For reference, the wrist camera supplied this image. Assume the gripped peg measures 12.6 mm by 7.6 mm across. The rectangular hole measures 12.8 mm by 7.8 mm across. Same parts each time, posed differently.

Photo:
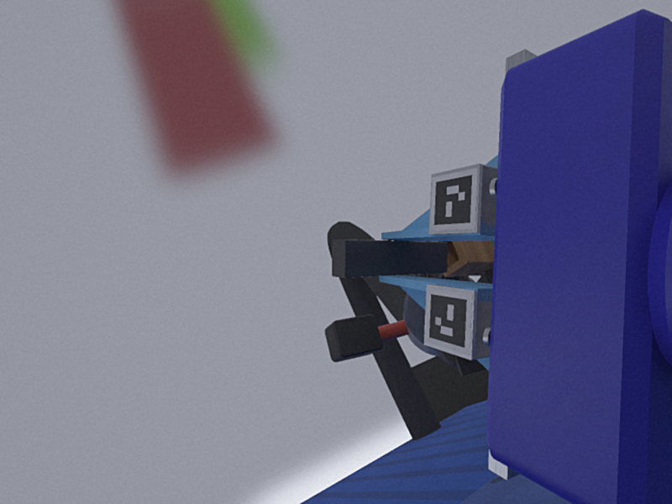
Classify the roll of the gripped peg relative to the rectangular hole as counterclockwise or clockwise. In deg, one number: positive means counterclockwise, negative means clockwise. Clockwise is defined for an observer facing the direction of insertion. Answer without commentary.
-29.8
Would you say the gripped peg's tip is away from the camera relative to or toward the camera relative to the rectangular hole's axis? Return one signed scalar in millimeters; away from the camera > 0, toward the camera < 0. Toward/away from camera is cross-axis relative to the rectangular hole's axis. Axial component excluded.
-0.9
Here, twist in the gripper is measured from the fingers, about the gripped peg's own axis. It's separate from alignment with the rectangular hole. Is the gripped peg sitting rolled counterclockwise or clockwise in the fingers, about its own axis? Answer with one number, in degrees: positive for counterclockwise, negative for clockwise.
0.2
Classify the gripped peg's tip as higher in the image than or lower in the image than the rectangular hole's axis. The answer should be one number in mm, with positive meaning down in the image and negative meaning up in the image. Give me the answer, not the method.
2.8
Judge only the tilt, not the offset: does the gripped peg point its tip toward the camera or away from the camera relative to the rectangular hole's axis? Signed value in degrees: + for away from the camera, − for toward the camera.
6.0

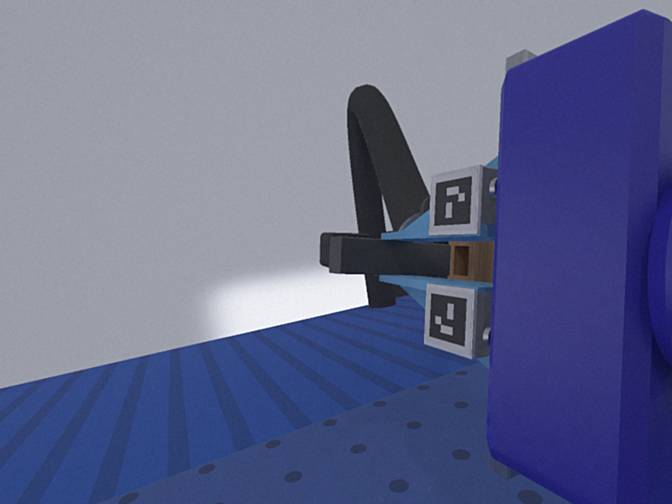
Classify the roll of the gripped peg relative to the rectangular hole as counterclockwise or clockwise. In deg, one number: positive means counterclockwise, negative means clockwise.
0.0
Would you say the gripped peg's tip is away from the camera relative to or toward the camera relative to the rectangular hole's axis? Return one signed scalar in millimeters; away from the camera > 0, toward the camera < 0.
0.0
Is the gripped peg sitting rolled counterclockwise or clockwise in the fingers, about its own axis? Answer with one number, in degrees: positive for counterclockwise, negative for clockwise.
0.0
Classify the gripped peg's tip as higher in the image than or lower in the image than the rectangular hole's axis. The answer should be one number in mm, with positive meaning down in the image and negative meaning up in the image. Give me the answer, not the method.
0.0
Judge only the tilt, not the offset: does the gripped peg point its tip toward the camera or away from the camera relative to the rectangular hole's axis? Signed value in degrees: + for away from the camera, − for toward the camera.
0.0

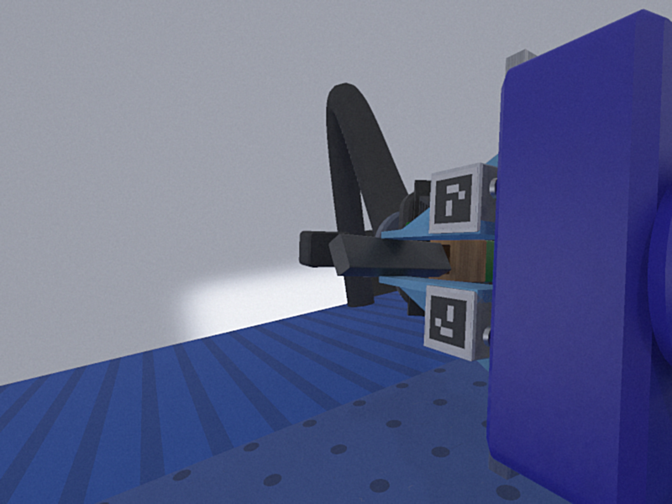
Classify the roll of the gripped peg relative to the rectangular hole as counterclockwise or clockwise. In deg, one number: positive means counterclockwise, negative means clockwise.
29.1
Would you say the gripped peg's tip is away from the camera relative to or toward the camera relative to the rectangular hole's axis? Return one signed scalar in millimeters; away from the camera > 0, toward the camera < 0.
-1.7
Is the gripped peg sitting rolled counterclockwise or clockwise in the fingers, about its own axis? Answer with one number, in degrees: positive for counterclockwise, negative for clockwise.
29.1
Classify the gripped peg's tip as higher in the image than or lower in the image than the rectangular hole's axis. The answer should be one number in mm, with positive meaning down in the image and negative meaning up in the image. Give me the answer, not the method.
0.4
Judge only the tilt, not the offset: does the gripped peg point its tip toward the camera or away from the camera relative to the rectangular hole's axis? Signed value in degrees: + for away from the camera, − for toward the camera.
1.1

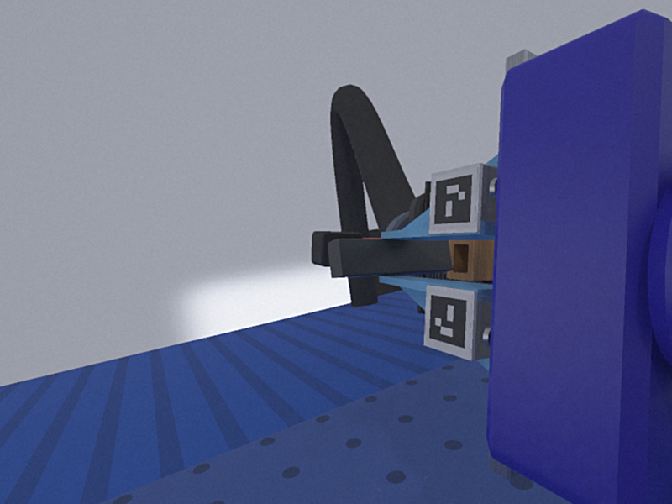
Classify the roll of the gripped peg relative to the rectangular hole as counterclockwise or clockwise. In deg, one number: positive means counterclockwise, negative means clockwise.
11.8
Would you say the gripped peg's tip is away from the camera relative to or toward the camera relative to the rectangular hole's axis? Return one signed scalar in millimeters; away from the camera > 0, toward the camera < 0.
-4.0
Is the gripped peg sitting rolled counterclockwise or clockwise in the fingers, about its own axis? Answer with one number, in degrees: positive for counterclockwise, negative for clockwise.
11.7
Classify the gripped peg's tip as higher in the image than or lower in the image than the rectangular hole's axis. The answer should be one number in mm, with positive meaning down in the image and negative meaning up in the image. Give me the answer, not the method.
-0.4
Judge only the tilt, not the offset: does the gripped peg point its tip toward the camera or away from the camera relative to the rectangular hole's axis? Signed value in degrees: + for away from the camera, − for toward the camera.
-3.9

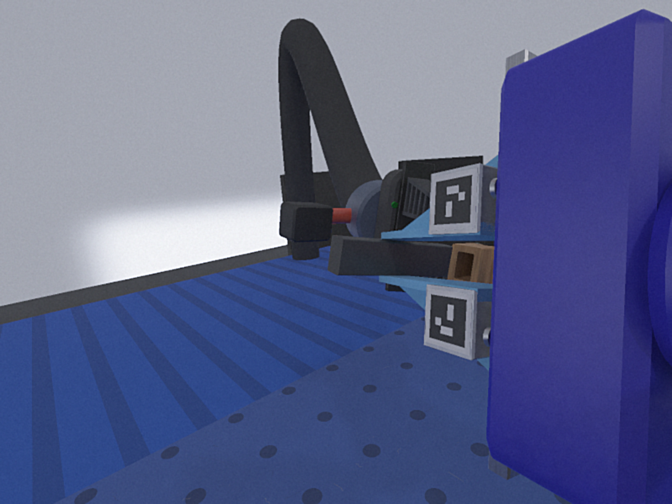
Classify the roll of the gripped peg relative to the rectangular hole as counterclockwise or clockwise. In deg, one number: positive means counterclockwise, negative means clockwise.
-1.5
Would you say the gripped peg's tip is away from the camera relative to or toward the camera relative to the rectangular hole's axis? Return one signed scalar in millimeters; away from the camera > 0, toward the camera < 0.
-1.2
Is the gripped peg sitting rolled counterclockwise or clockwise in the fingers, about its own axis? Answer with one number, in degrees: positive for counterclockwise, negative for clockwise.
-10.2
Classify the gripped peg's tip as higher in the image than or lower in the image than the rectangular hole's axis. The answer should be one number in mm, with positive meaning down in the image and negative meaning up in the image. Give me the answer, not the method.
-3.8
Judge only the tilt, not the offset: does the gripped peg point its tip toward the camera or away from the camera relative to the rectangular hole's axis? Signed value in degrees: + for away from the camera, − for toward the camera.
-14.8

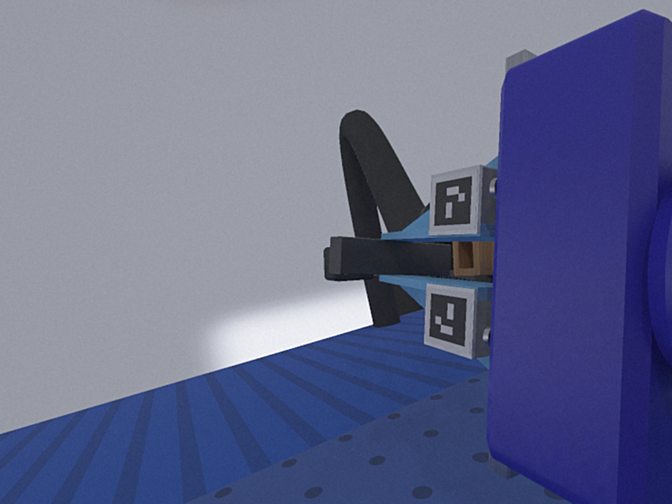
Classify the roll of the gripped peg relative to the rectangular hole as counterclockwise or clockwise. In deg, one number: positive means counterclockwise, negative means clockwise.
-5.5
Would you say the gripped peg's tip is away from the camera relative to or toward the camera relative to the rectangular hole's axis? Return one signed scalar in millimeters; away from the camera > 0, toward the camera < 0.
-2.6
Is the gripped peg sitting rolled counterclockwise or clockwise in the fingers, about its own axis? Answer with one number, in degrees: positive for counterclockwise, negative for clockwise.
0.0
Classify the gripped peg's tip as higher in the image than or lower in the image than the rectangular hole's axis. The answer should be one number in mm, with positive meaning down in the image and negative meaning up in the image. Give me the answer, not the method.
2.8
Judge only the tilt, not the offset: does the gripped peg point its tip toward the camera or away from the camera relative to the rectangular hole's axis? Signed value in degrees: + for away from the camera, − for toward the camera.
-0.1

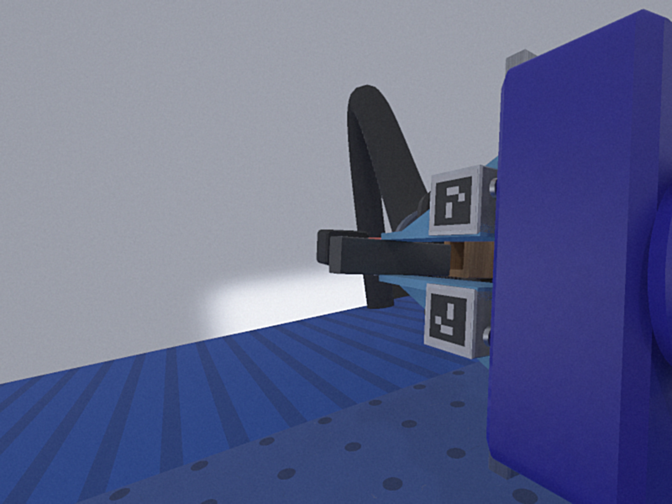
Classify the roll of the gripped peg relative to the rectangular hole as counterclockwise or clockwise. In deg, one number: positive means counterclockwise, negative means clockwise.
0.0
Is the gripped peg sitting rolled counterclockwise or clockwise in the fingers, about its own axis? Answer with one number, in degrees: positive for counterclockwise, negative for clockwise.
0.0
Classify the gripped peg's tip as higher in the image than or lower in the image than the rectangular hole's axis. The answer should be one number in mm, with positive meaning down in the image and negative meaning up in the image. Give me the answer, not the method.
2.7
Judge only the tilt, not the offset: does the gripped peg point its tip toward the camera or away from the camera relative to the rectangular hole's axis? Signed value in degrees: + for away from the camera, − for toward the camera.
0.0

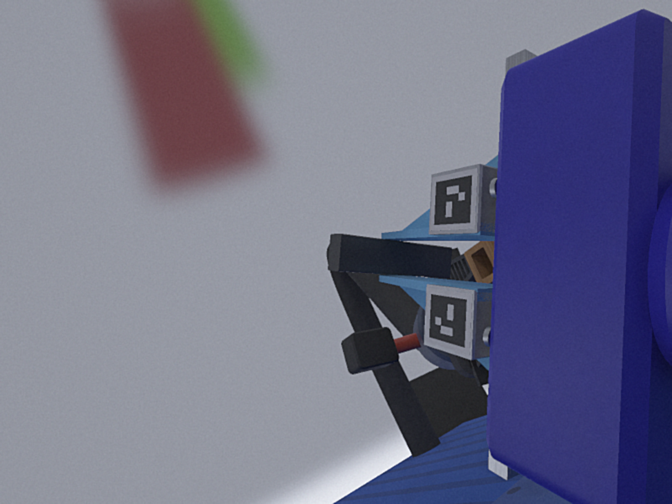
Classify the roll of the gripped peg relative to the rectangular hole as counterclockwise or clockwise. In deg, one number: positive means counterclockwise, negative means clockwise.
-31.8
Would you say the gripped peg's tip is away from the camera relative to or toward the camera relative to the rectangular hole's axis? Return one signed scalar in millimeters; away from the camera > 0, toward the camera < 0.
-2.0
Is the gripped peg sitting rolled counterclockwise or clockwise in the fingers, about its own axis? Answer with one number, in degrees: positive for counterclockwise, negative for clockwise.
0.0
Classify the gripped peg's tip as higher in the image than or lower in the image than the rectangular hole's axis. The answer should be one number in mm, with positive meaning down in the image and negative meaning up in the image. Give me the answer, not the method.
0.5
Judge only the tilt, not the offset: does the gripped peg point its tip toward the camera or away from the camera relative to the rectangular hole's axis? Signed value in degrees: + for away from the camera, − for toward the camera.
-1.3
